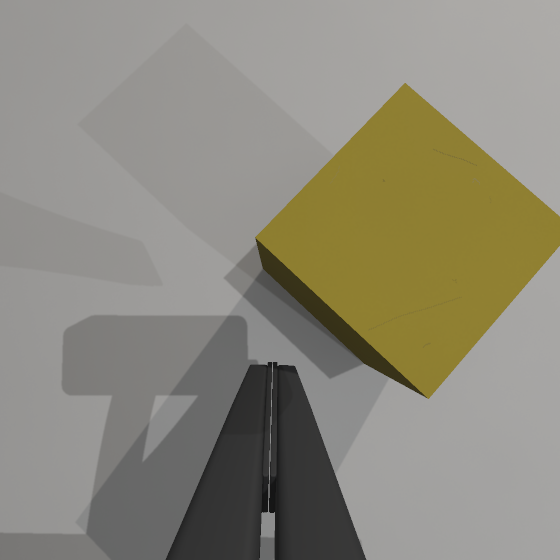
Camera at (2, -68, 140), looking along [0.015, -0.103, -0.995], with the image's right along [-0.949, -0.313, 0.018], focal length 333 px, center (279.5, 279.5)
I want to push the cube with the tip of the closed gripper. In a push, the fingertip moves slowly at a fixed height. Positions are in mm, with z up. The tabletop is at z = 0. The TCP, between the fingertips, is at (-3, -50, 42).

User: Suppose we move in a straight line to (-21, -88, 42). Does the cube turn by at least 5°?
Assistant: No.
